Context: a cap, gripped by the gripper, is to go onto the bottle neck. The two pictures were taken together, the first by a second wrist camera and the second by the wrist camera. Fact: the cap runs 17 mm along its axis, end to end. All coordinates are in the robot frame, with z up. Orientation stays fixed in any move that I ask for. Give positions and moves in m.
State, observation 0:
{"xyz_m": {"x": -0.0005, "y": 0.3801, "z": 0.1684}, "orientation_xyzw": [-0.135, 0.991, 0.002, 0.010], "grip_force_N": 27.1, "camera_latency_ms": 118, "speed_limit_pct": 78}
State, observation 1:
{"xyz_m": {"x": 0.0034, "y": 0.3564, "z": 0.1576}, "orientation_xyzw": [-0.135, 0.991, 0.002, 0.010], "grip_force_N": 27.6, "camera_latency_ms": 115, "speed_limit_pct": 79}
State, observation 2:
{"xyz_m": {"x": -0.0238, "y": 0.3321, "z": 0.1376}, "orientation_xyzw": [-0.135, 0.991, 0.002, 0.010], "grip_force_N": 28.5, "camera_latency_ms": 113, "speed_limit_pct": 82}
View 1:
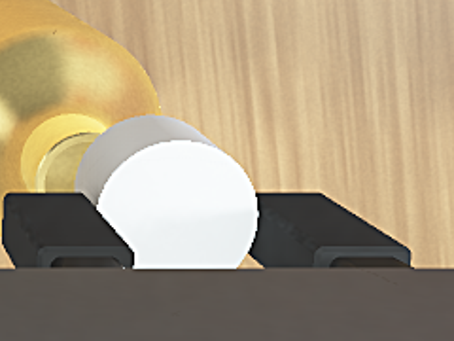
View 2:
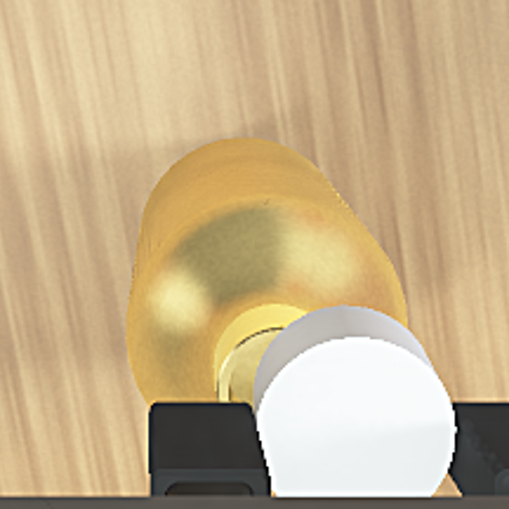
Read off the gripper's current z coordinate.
0.1376 m
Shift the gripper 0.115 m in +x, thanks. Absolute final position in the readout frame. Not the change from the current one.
{"x": 0.0912, "y": 0.3321, "z": 0.1376}
